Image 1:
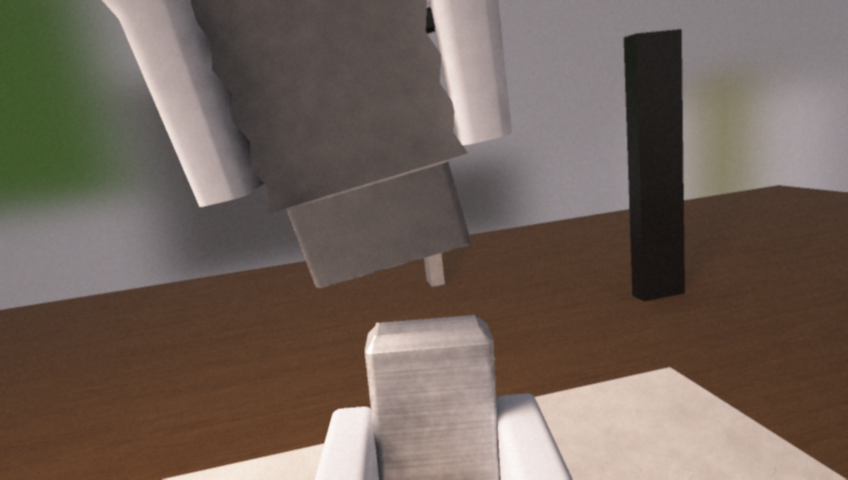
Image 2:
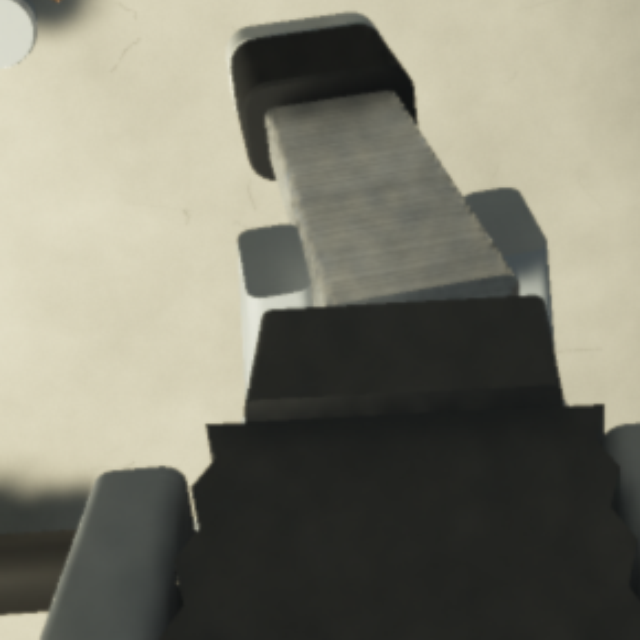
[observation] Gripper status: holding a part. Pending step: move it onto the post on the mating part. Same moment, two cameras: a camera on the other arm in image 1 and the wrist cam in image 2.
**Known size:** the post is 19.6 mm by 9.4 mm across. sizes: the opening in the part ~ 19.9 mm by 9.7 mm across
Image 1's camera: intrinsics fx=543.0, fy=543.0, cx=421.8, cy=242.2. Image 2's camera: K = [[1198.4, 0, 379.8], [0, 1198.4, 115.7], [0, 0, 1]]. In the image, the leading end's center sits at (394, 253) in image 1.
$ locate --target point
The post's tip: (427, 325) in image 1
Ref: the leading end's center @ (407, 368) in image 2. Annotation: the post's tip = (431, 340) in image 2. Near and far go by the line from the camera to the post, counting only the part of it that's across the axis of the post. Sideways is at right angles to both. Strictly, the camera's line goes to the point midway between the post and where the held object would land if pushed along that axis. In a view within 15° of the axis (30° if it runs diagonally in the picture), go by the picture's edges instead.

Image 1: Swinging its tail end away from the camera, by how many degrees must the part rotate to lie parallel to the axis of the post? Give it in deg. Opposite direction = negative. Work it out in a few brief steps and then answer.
If it were straight, the part would be seen about 77° from end-on
It's seen about 74° from end-on
Its tail end leans 77 - 74 = 3° toward the camera, so its leading end points away from the camera
Answer: 3

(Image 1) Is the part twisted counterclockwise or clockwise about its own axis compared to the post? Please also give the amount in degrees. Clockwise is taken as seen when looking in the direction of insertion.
1 degree clockwise

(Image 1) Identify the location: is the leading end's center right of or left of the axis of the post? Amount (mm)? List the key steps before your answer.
Leading end at (394, 253), post at (427, 325)
Gap along the axis ≈ 11.0 mm
Pushed straight on, it lands at (400, 317)
Its miss has a component of 26.2 px left
Scale that way ≈ 6.2 px/mm
Offset = 26.2 / 6.2 = 4.2 mm
Answer: 4.2 mm left

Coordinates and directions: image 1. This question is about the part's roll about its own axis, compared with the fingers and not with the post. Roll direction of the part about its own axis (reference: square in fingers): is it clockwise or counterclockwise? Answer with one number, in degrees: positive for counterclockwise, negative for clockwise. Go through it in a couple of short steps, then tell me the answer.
Across its leading end, its midline runs from (322, 274) to (467, 231)
Square in the fingers, that would run from (322, 274) to (467, 232)
So it's rolled about 0°
Answer: 0

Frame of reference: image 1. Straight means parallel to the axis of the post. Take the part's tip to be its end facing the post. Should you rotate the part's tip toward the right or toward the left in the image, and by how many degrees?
Toward the left, 12°

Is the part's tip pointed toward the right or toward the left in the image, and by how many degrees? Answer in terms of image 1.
Toward the right, 12°

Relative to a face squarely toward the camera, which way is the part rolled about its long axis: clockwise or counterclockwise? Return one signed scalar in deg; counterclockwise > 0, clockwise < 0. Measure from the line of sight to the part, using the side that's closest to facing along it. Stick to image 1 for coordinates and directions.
-7

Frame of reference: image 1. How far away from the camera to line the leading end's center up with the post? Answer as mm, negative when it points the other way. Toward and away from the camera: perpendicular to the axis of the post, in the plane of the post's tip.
-4.4

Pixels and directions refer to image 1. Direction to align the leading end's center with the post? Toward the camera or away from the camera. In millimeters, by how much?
4.4 mm toward
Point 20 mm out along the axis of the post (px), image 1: (417, 199)
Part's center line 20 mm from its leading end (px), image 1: (354, 132)
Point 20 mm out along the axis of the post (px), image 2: (485, 460)
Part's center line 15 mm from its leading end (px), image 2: (408, 486)
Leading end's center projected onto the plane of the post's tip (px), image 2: (383, 309)
